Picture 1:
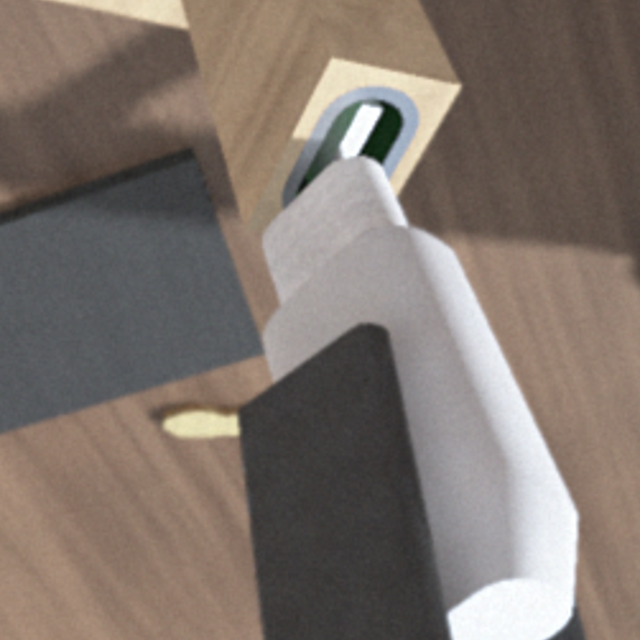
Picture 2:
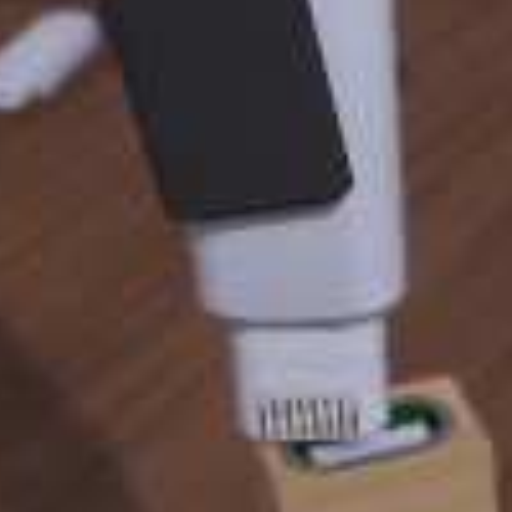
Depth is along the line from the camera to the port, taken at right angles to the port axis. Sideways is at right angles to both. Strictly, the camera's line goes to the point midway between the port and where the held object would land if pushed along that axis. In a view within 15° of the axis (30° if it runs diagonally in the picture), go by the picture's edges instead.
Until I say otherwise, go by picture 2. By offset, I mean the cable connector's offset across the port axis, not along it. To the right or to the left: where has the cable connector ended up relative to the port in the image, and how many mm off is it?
To the left, 4 mm
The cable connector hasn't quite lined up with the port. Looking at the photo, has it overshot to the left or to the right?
It has overshot to the left.
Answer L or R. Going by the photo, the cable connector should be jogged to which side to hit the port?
R
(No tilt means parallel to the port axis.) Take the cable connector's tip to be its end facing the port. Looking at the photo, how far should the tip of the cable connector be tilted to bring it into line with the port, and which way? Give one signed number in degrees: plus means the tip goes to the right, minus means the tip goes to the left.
2°
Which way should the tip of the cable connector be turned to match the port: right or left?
Right
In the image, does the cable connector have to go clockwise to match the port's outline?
No.
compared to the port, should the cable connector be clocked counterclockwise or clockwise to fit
counterclockwise
